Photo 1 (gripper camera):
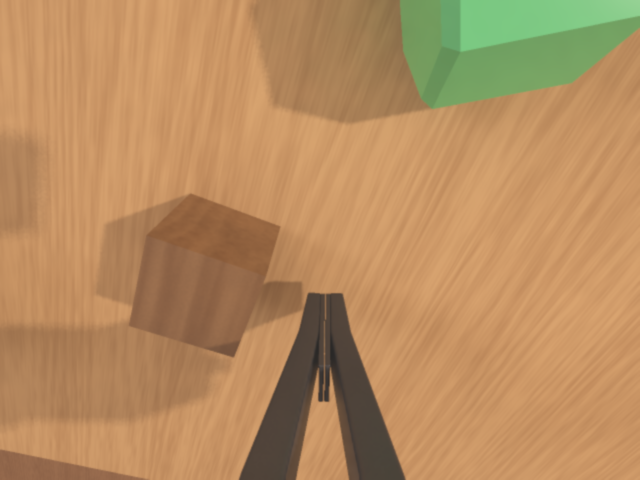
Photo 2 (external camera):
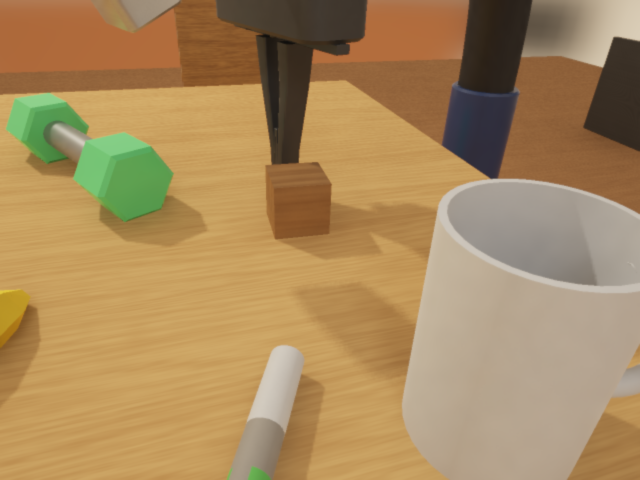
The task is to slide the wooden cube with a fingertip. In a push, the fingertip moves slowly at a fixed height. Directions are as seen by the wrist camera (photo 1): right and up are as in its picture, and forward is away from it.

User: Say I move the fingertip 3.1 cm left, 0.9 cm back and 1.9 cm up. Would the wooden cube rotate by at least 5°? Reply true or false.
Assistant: true

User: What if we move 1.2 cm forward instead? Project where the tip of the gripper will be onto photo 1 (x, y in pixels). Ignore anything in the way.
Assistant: [324, 304]

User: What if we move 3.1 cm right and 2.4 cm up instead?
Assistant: [399, 250]

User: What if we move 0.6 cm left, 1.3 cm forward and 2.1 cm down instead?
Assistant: [311, 350]
